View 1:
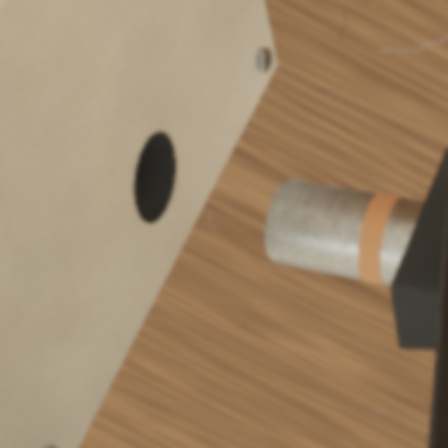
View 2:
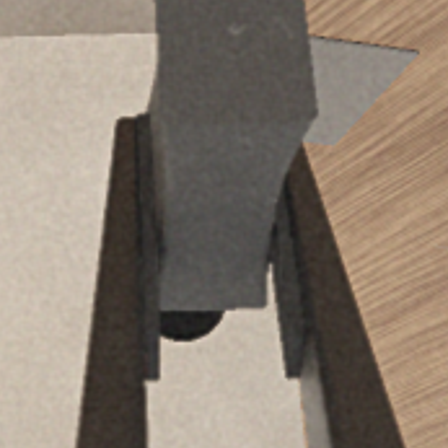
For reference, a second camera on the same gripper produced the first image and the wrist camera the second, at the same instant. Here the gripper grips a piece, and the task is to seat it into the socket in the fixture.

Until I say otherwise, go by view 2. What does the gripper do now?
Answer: Swing the piece's back end 2.2° away from the camera, pivoting on its leading end. Shift the piece 1.8 mm left and 2.6 mm away from the camera. Then slide it straight in.
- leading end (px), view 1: [281, 220]
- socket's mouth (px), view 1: [155, 177]
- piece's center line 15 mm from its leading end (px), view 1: [393, 240]
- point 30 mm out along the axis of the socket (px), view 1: [368, 207]
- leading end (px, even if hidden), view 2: [197, 262]
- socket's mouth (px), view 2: [181, 295]
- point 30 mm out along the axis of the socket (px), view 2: [184, 204]
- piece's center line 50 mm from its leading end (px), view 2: [218, 78]
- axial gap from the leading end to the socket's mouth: 19.0 mm
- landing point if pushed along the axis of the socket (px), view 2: [193, 315]
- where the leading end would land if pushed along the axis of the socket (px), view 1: [150, 200]
